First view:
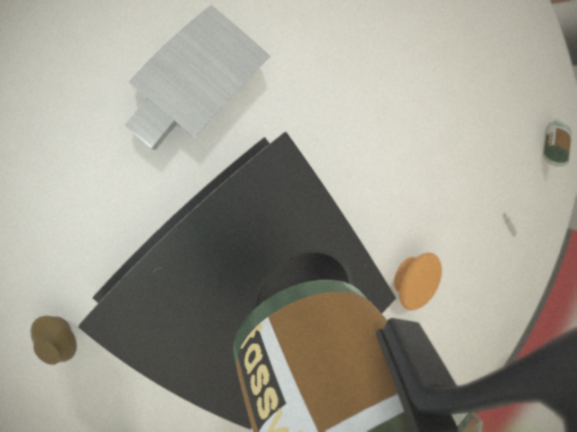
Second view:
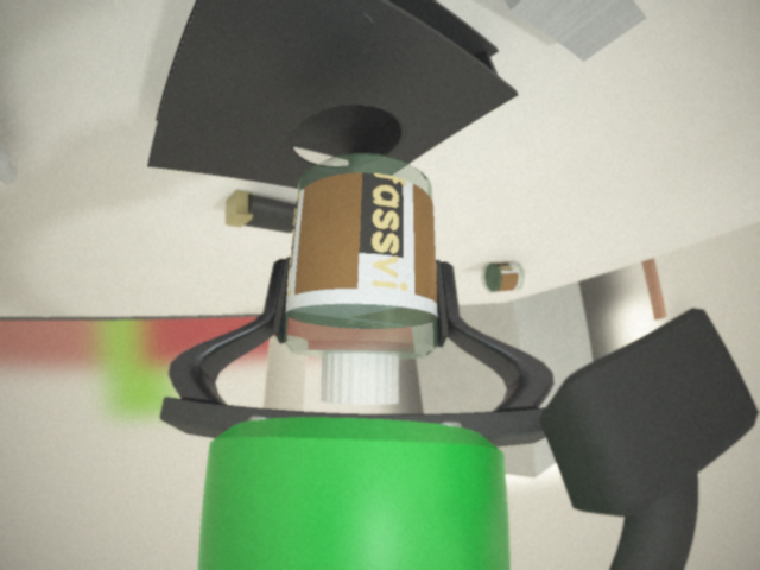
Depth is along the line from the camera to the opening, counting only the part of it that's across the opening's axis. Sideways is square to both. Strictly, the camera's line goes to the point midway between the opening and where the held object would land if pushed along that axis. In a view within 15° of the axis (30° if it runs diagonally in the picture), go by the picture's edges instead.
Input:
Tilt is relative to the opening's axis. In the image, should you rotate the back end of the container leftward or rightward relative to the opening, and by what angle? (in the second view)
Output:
Rightward, 8.7°
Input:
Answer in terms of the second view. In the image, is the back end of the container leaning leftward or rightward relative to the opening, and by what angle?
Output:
Leftward, 8.7°
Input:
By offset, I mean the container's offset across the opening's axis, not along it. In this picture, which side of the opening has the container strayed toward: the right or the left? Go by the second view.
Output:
It has strayed toward the right.
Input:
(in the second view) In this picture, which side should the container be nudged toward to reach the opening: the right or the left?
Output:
It should be nudged toward the left.
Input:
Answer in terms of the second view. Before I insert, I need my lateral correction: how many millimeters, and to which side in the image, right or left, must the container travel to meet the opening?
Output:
3.9 mm, left
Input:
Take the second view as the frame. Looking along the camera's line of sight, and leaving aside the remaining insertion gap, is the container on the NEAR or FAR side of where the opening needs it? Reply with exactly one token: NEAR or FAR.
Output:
NEAR
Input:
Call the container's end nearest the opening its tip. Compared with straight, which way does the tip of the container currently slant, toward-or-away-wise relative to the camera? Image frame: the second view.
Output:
Away from the camera
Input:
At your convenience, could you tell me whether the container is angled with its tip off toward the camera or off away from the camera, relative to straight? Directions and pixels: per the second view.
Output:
Away
